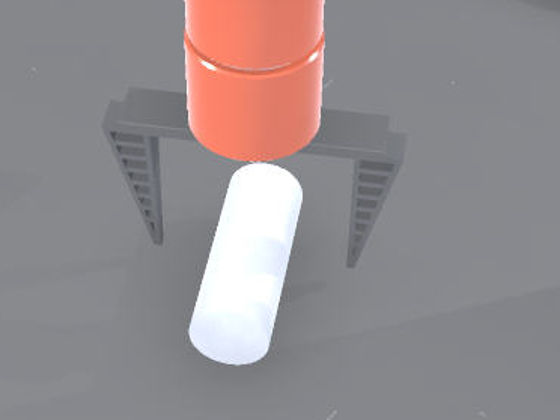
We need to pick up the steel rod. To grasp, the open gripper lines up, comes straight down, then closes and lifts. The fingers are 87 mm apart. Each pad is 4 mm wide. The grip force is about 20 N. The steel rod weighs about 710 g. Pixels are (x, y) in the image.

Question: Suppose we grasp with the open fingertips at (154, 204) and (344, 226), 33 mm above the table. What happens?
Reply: It slips out as the fingers close.
